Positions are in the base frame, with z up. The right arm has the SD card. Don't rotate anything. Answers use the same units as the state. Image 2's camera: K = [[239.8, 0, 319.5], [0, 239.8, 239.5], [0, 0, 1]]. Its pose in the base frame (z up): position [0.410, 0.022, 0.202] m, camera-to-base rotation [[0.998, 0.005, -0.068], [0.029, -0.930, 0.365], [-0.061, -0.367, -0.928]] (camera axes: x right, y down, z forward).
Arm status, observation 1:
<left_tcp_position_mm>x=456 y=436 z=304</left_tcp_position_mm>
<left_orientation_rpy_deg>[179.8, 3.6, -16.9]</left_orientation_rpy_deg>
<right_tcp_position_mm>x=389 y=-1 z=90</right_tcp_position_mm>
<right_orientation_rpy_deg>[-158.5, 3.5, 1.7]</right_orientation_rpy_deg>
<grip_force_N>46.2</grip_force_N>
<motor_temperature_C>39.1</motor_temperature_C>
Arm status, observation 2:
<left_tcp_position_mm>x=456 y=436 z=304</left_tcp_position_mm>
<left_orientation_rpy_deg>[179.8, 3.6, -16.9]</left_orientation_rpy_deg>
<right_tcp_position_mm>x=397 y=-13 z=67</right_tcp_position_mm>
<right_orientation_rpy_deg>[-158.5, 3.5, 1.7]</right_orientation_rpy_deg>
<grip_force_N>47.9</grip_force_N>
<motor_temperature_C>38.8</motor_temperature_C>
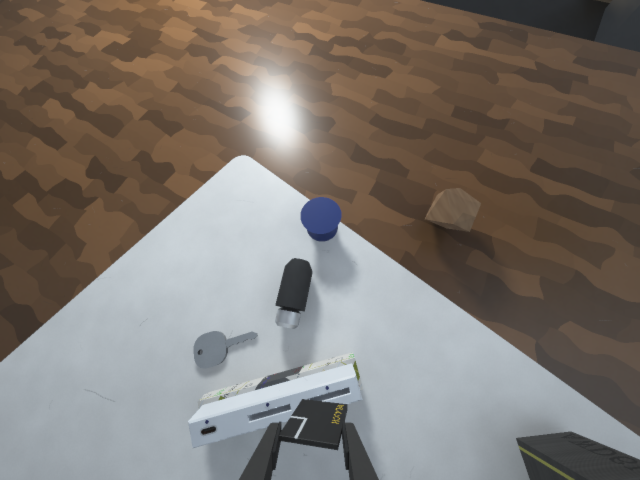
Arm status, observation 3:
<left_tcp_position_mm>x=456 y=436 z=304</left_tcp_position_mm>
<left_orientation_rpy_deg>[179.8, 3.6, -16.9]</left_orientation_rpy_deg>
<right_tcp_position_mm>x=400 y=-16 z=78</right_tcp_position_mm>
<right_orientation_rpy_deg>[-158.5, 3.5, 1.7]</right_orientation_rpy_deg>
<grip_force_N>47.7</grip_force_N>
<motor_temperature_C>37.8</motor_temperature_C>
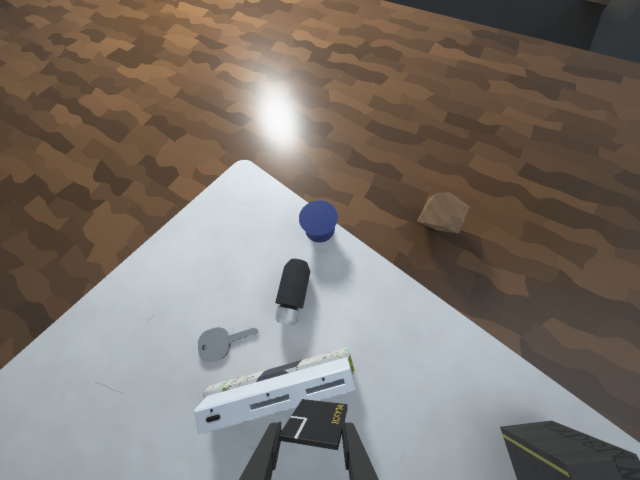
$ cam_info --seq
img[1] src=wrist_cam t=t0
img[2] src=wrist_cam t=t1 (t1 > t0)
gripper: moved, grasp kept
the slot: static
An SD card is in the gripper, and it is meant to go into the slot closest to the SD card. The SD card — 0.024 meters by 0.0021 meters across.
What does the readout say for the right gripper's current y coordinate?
-16

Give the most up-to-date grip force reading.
47.7 N

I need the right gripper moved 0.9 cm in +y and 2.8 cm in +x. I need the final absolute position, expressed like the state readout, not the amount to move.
x=428 y=-7 z=78

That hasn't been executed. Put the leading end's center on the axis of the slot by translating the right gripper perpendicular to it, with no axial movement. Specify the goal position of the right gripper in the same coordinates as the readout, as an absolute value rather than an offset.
x=401 y=-21 z=77

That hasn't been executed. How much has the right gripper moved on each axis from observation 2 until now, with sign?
x=3 y=-3 z=11
